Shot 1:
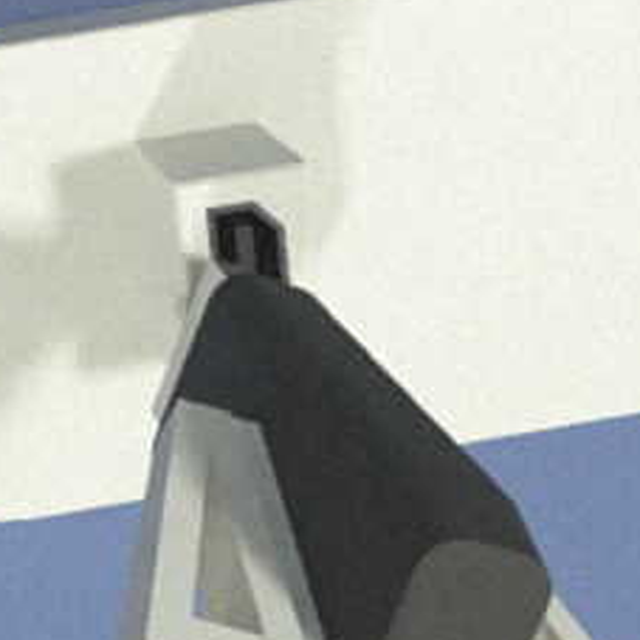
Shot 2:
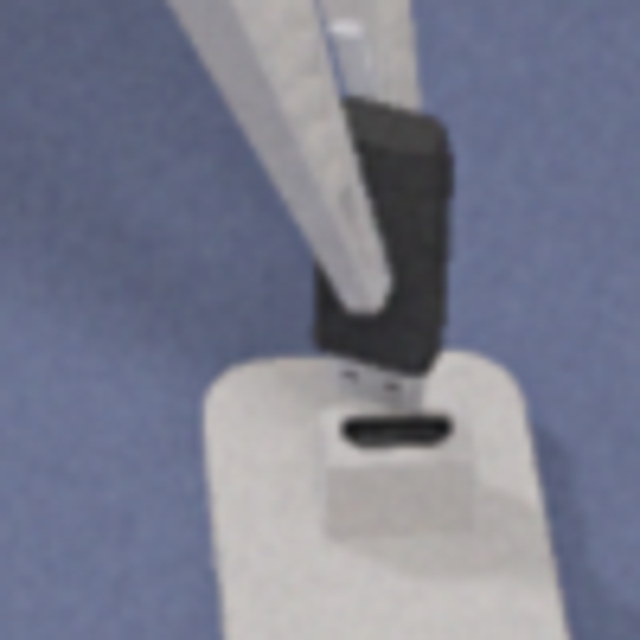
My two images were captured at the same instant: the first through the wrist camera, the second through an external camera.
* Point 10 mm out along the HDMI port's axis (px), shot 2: [400, 381]

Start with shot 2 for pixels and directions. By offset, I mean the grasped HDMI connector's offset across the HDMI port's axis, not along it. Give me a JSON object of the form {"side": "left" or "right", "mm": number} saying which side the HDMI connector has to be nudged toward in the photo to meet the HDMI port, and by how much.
{"side": "right", "mm": 3}

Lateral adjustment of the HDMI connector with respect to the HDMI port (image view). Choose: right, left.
Right
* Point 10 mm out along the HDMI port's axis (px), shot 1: [289, 333]
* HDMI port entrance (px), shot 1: [252, 292]
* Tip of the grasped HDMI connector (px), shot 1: [203, 341]
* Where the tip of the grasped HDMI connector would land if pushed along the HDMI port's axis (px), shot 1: [195, 329]

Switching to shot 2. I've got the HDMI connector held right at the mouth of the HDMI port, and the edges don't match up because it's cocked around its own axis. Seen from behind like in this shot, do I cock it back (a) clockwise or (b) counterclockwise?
b

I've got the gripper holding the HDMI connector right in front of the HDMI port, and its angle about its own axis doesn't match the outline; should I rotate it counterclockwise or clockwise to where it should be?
Rotate it 26.7° counterclockwise.
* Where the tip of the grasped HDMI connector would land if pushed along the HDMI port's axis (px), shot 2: [375, 406]
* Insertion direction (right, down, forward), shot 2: [-0.01, 0.79, 0.61]
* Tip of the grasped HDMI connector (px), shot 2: [376, 392]
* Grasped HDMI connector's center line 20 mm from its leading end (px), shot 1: [277, 442]

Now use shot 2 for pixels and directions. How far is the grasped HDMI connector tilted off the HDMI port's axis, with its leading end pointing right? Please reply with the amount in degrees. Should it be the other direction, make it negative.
+0.5
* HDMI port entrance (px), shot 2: [397, 432]

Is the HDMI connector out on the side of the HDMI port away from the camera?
Yes

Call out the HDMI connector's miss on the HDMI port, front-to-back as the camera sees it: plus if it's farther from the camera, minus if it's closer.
+5 mm

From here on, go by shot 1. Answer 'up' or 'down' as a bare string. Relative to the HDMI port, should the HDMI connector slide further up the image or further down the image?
up

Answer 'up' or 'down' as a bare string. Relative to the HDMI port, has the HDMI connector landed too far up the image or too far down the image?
down
